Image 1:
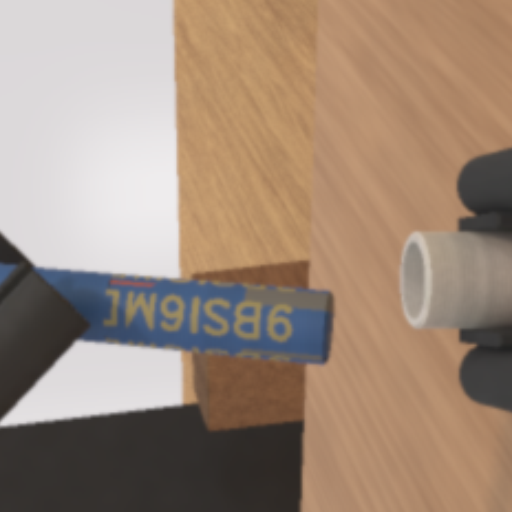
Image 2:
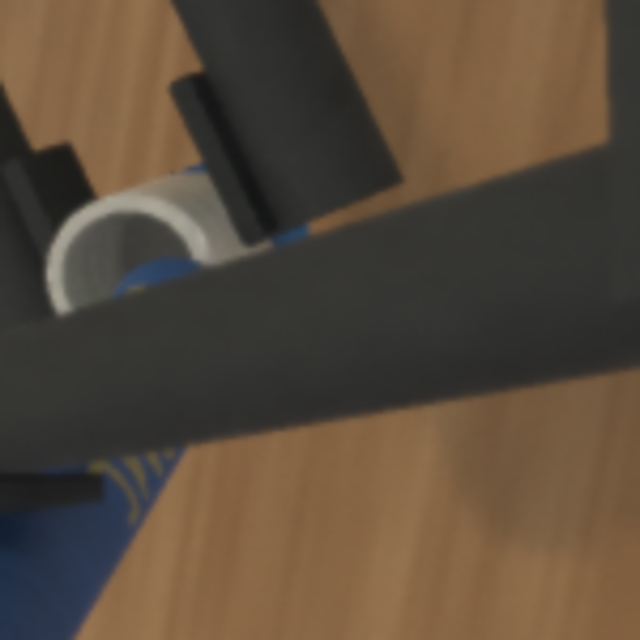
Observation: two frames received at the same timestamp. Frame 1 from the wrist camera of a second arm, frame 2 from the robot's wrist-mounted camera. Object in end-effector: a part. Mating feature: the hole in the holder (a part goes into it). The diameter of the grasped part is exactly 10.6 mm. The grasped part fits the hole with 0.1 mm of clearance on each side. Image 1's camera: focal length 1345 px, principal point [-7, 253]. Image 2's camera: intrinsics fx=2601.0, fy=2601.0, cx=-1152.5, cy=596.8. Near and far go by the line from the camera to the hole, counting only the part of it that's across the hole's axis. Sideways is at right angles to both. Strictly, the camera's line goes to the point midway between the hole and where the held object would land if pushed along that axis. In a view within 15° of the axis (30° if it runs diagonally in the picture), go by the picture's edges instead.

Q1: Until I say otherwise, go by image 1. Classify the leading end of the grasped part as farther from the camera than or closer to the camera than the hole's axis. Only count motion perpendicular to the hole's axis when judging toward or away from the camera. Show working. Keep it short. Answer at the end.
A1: Image 1: tip at [330, 328], hole at [413, 280]
Image 2: tip at [183, 314], hole at [127, 274]
Let g be the gap along the axis, d the offset away from image 1's camera, and s the offset downward in image 1
s ≈ 6.6 mm
In image 1 it looks 11.3 mm out along the axis: 0.96 g + 0.28 d - 0.01 s = 11.3
In image 2 it looks 4.6 mm across the axis (down is positive): 1.0 d - 0.02 s = 4.6
Solving: g = 10.5 mm, d = 4.7 mm
=> farther
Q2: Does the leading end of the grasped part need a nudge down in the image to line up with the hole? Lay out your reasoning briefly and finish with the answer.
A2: Tip at [330, 328], hole at [413, 280]
Gap along the axis ≈ 10.4 mm
Pushed straight in, it lands at [404, 327]
Its miss has a component of 47.5 px down in the image
Scale that way ≈ 7.15 px/mm
Offset = 47.5 / 7.15 = 6.6 mm
=> no
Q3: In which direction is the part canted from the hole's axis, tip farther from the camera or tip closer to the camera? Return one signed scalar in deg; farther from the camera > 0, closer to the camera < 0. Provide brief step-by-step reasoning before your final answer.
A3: If it were straight, the part would be seen about 77° from end-on
It's seen about 95° from end-on
Its back end leans 95 - 77 = 18° farther from the camera, so its tip points closer to the camera
=> -18
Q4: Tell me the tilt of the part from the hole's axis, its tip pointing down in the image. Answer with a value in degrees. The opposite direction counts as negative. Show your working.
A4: Tip at [330, 328]
30 mm back along its center line: [123, 309]
If it were straight, that would be at [118, 328]
The difference has a component of 18.6 px up in the image
At about 6.88 px/mm, that's 18.6 / 6.88 = 2.7 mm
Its back end leans asin(2.7 / 30) = 5° that way, so its tip points down in the image
=> 5
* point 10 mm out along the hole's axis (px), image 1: [340, 280]
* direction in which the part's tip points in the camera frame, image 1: [0.94, 0.07, -0.32]
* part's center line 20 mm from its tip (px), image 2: [104, 440]
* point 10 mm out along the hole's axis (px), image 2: [80, 294]
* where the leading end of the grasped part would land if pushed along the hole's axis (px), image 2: [229, 292]
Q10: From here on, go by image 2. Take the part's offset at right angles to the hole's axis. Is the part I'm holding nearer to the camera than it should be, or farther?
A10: It's nearer than it should be.
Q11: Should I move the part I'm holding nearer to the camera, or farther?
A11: I should move it farther.
